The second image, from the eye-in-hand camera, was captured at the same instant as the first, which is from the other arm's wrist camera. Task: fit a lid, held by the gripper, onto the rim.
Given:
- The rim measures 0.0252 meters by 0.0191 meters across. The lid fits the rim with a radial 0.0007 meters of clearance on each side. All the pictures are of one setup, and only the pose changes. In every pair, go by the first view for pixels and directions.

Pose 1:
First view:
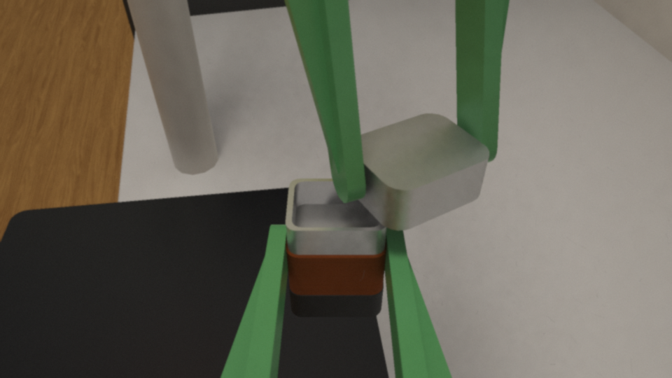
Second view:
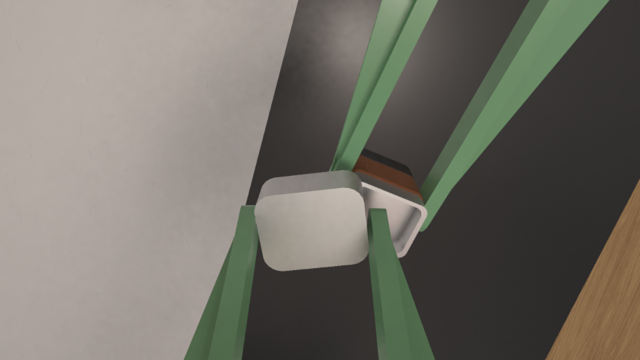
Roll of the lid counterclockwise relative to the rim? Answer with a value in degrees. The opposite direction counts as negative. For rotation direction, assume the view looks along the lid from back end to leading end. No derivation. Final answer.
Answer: 31
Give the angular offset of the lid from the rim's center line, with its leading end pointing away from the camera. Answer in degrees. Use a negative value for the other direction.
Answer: -3
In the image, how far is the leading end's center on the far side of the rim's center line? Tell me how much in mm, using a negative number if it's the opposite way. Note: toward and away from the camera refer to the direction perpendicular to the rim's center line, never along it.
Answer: 6
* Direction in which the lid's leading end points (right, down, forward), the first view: [-0.01, 0.77, 0.64]

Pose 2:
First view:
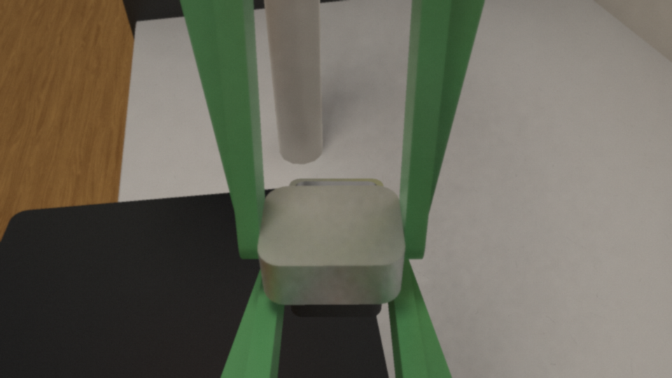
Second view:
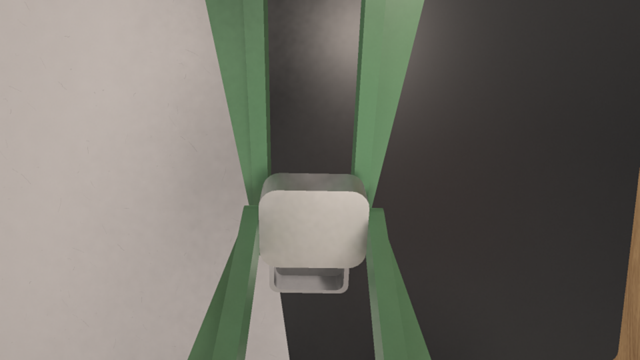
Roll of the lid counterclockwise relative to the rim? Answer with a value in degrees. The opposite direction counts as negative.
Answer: 0
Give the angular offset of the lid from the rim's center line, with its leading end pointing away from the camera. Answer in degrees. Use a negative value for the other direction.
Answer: -2
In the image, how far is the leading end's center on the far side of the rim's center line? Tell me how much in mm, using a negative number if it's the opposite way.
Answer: -20
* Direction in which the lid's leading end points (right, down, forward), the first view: [0.01, 0.75, 0.66]

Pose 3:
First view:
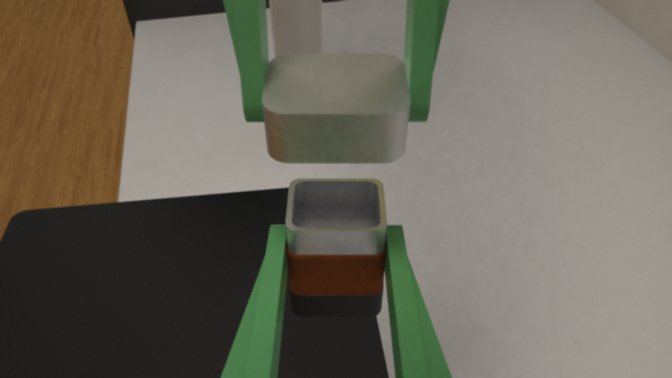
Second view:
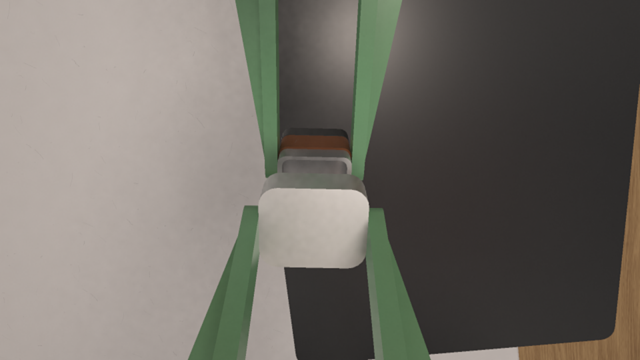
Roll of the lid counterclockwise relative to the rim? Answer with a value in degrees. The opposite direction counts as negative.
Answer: 0
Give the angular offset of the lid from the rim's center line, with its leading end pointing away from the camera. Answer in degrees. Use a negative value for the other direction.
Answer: 0
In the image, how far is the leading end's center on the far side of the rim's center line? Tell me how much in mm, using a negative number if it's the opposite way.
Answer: 0
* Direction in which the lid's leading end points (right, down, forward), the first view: [0.00, 0.73, 0.68]

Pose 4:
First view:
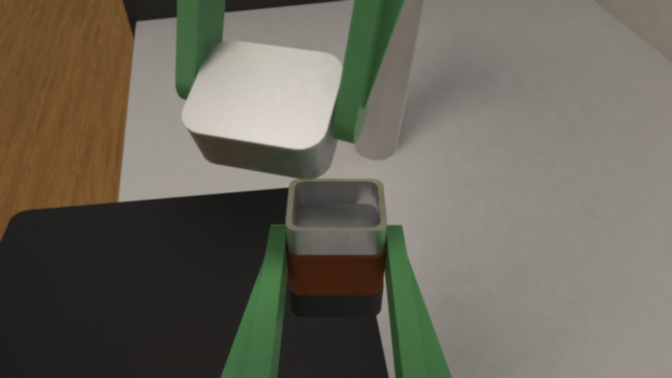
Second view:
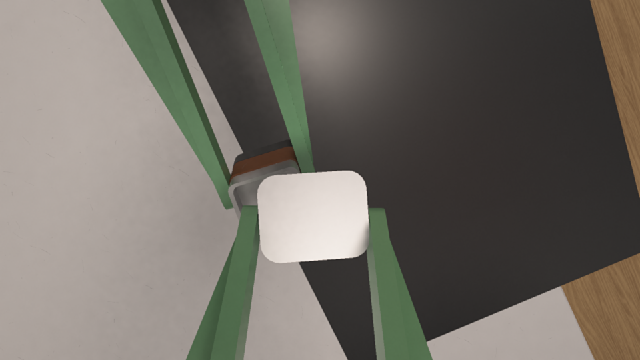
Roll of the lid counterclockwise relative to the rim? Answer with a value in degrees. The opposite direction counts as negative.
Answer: -14
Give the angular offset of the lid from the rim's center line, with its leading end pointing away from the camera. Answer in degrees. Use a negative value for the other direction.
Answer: 20
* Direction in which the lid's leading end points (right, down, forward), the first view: [0.07, 0.45, 0.89]

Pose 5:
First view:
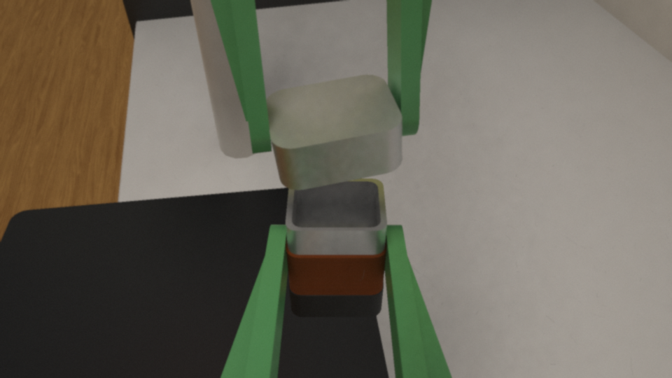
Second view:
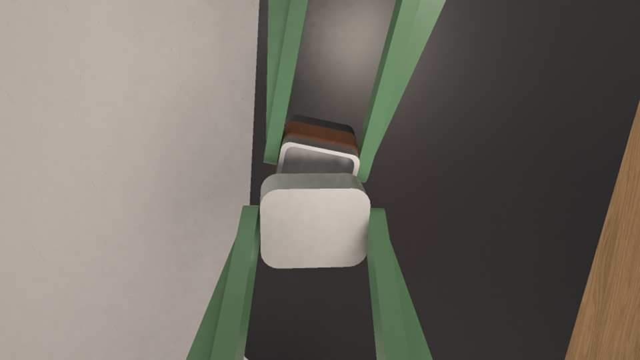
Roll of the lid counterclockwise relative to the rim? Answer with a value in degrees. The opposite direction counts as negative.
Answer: 11
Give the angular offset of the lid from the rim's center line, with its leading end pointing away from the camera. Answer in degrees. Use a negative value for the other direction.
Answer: 1
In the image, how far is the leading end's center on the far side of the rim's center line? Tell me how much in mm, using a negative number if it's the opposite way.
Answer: 7
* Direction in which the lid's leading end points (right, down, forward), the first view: [0.09, 0.72, 0.69]
